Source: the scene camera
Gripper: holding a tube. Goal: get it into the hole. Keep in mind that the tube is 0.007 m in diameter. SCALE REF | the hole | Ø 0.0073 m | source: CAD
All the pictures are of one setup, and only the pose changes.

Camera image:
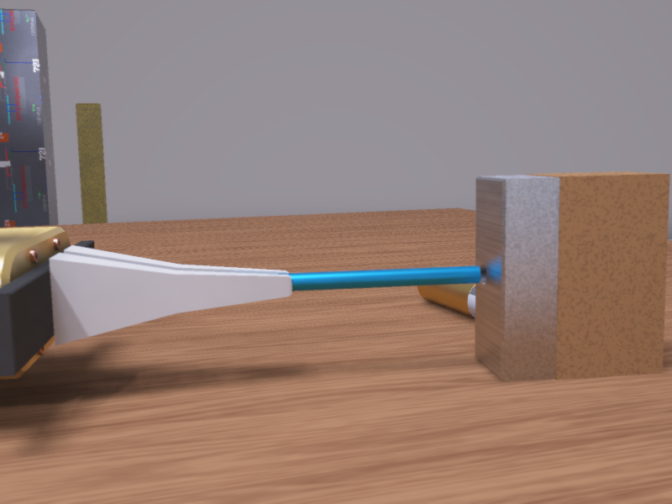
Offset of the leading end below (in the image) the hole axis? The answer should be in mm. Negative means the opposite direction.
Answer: 0.0
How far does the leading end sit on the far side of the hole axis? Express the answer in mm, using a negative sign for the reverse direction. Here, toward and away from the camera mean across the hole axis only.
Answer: 0.0

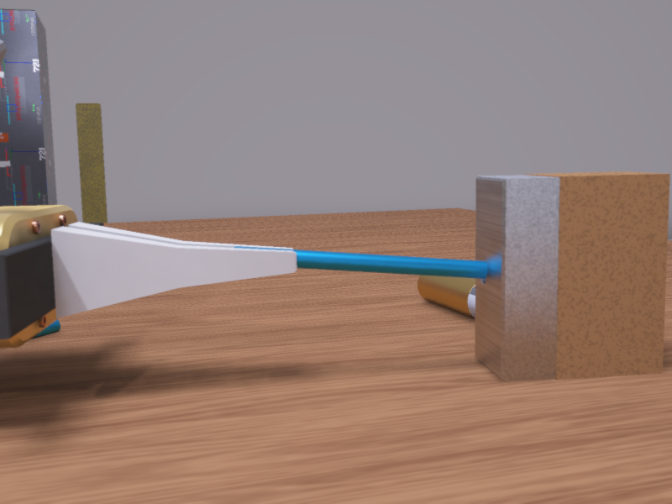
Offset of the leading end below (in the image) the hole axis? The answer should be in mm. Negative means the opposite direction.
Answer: -1.7
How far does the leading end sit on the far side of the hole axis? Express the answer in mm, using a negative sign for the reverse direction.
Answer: -3.4

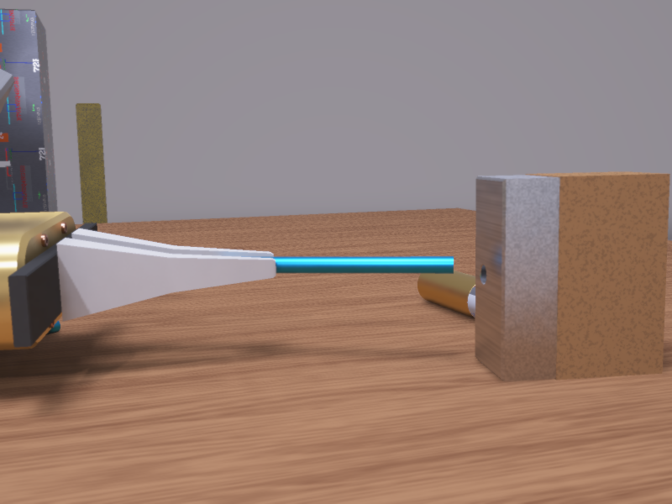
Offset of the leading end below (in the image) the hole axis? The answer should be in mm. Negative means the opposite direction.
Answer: -4.2
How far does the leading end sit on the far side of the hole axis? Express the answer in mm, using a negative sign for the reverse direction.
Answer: 7.0

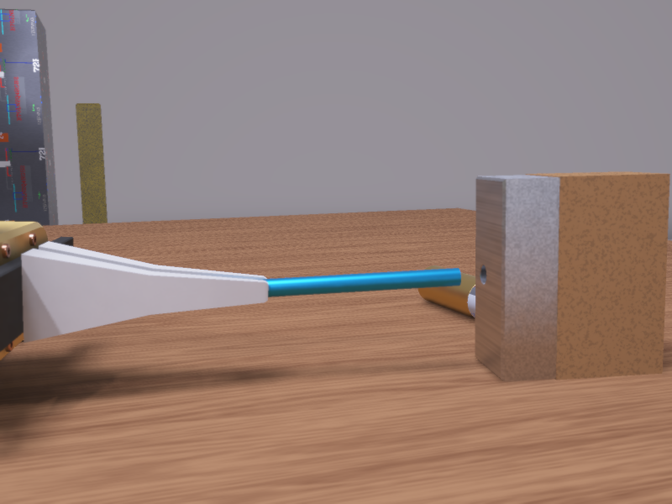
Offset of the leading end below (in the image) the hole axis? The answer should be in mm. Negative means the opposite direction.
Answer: 0.6
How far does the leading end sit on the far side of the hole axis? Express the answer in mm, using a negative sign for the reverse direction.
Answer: -3.7

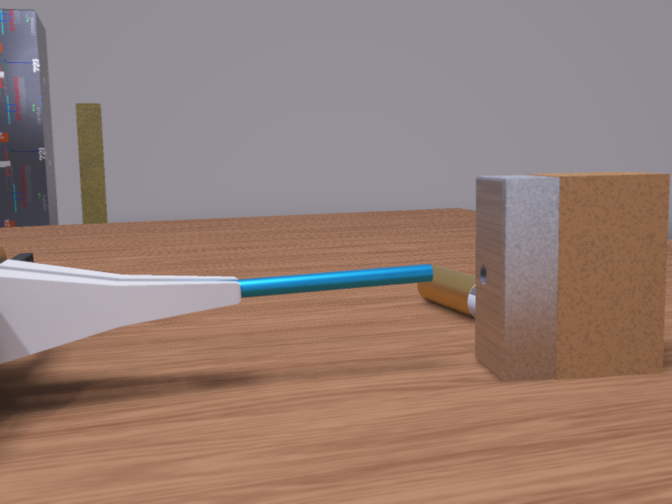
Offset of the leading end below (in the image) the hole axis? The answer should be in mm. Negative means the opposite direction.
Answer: -1.4
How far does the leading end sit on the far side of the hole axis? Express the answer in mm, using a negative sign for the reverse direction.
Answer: -1.5

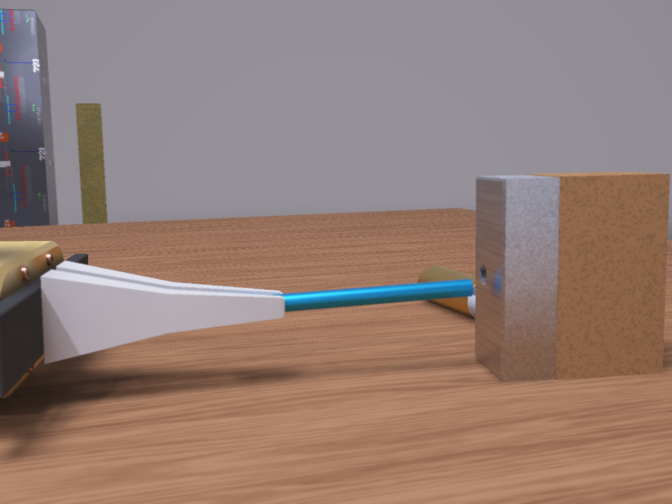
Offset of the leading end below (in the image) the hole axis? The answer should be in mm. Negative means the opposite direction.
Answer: 5.1
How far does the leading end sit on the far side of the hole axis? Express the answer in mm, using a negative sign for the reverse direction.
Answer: 0.8

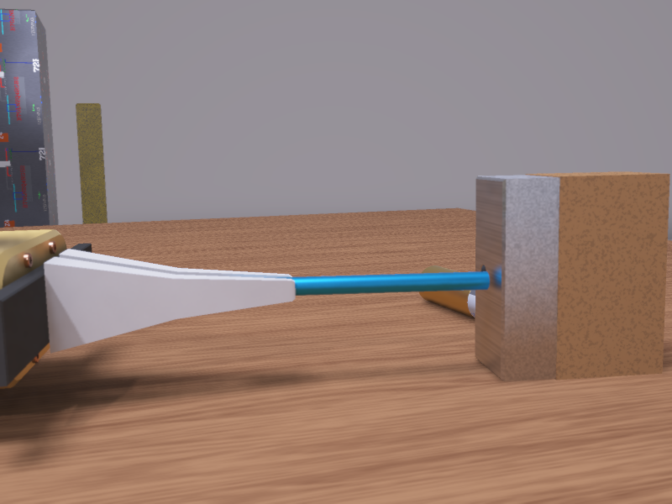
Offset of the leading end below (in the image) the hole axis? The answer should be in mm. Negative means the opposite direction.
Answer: 2.5
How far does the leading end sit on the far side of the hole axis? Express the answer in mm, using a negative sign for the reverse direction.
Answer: -8.5

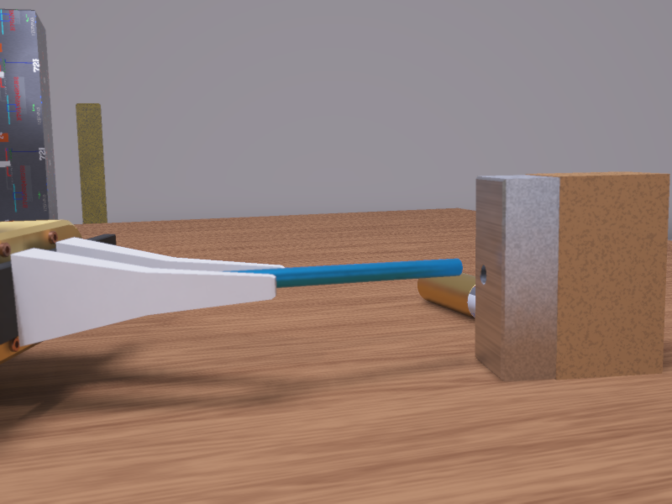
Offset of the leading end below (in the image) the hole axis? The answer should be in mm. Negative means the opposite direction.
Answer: -3.2
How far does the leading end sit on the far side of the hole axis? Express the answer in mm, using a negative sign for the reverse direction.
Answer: 0.8
